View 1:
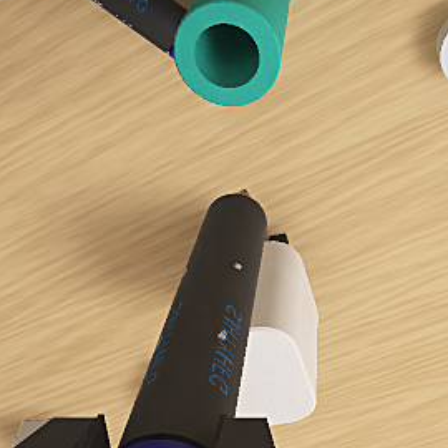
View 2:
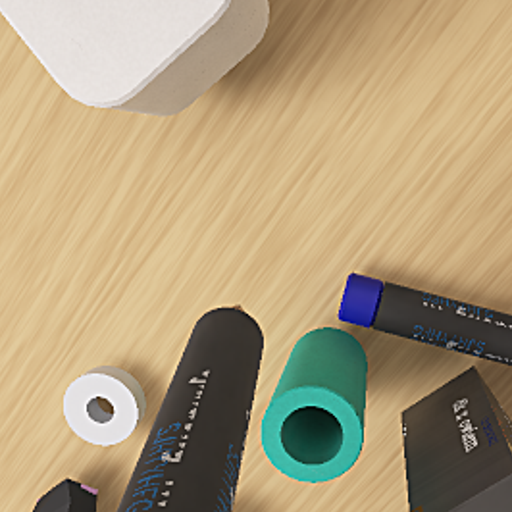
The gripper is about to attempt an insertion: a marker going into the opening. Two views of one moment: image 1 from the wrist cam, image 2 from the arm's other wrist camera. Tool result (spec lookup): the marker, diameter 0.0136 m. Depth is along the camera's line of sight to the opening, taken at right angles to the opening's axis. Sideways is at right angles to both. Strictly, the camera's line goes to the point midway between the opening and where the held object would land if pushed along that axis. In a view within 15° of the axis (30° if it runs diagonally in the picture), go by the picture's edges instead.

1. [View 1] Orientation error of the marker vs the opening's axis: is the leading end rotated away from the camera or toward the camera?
away

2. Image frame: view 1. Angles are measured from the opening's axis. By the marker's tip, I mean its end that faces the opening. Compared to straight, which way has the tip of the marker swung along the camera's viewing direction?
Away from the camera

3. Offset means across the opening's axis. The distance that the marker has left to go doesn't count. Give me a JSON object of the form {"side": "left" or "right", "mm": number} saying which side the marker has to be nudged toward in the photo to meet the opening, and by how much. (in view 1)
{"side": "left", "mm": 11}

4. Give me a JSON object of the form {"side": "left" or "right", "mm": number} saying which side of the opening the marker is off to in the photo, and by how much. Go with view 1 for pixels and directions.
{"side": "right", "mm": 11}

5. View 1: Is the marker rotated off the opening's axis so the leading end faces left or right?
right

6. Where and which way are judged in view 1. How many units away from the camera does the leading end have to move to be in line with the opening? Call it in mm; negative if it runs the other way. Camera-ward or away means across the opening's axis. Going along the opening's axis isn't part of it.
-31

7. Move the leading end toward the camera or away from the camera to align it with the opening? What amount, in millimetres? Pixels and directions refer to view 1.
toward, 31 mm
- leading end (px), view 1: (244, 191)
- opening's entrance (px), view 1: (227, 56)
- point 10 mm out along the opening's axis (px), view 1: (221, 74)
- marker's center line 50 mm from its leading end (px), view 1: (216, 297)
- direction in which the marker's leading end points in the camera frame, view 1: [0.00, -0.48, 0.88]
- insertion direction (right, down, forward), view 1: [0.01, -0.62, 0.78]
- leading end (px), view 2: (238, 307)
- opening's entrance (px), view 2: (311, 436)
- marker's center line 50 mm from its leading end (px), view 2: (202, 425)
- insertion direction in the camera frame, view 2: [0.06, -0.33, 0.94]
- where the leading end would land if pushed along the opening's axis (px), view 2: (239, 305)
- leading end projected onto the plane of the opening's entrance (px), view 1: (245, 187)
